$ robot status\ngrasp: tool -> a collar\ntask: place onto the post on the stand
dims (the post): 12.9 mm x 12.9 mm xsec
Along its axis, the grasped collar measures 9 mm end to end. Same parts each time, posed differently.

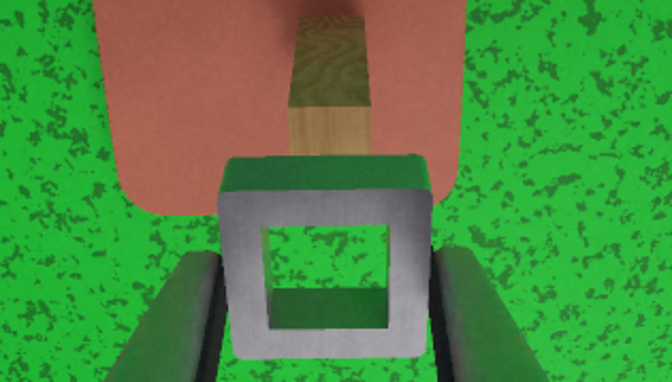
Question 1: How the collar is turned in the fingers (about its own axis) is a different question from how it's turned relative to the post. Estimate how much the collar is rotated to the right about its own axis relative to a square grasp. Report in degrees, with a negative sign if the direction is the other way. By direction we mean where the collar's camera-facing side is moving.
0.0
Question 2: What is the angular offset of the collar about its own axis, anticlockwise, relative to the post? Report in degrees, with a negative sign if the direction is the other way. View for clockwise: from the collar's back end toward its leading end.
0.0
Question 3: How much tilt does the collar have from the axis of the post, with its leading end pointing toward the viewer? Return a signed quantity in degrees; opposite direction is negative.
0.0
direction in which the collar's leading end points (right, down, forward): [-0.01, -0.57, 0.82]

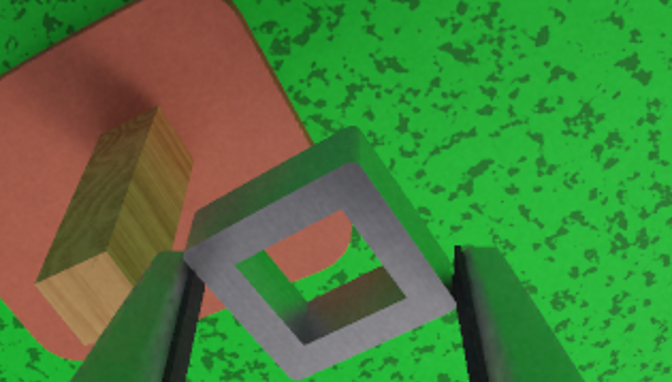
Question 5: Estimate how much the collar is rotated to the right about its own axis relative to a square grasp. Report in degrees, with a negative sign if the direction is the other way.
-31.2
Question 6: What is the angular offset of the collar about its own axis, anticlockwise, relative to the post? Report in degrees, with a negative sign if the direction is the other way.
6.9
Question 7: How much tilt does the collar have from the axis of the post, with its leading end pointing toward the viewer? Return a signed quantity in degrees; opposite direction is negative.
1.2
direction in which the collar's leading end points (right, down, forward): [0.01, -0.61, 0.79]

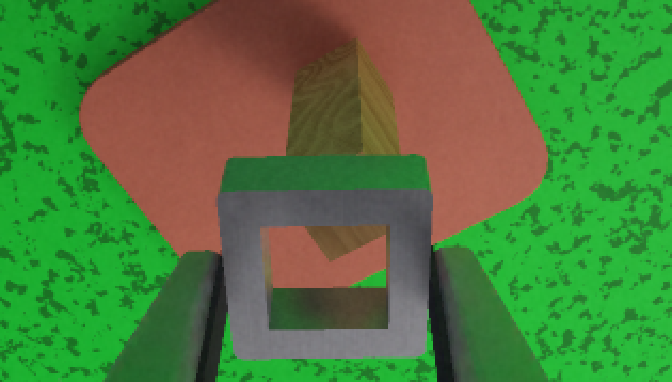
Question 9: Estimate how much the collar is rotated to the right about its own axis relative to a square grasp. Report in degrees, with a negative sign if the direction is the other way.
0.0
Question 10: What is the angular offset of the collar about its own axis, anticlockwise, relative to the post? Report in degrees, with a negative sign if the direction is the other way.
-30.1
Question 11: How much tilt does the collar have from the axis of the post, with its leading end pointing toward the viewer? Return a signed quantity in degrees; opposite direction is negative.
0.0
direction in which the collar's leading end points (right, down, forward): [-0.01, -0.57, 0.82]

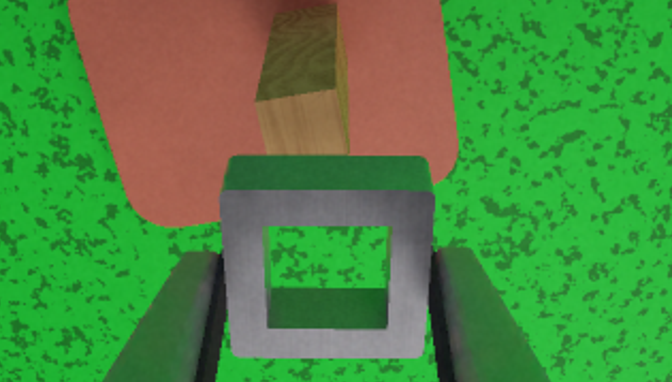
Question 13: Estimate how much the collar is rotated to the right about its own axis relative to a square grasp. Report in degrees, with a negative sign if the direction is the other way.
1.3
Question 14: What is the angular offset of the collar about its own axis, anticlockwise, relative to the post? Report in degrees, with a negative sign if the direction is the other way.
-10.3
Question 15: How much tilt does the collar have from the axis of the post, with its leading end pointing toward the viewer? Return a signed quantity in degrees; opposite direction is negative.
0.0
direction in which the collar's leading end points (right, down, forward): [-0.01, -0.57, 0.82]

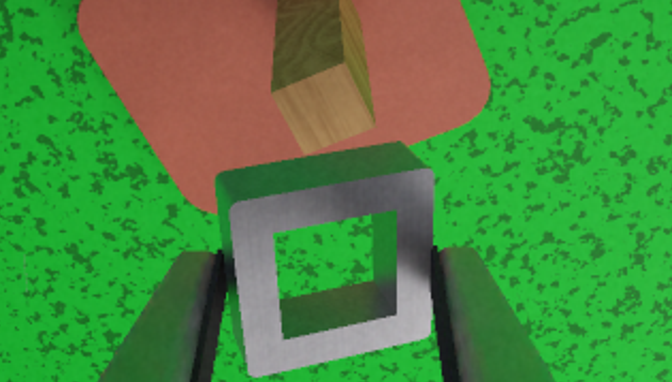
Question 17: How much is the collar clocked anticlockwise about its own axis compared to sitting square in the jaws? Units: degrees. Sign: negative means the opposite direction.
1.3
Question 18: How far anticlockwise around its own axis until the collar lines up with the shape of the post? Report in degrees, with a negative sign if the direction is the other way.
22.9
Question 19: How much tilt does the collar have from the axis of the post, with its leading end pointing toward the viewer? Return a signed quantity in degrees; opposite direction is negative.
-7.7
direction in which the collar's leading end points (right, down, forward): [-0.32, -0.50, 0.81]

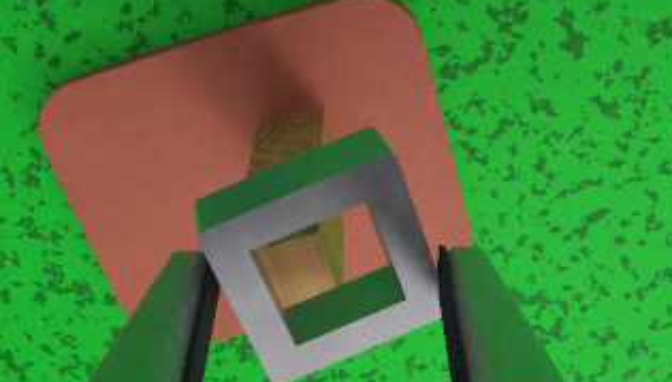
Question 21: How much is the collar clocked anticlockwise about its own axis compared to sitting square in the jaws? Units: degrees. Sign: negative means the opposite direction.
18.8
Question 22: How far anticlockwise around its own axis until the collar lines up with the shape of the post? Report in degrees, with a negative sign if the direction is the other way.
-3.3
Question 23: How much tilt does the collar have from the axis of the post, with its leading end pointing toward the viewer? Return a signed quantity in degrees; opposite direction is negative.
-4.3
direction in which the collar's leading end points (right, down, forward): [-0.22, -0.50, 0.84]

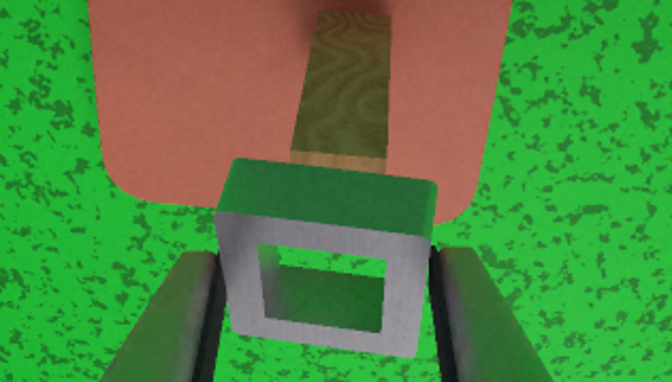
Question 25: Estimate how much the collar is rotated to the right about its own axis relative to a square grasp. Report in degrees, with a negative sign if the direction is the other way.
1.1
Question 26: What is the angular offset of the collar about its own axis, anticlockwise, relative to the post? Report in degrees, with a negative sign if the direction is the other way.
2.5
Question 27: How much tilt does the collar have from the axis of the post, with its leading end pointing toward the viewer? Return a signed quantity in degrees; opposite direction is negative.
11.5
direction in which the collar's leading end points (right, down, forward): [0.16, -0.78, 0.60]
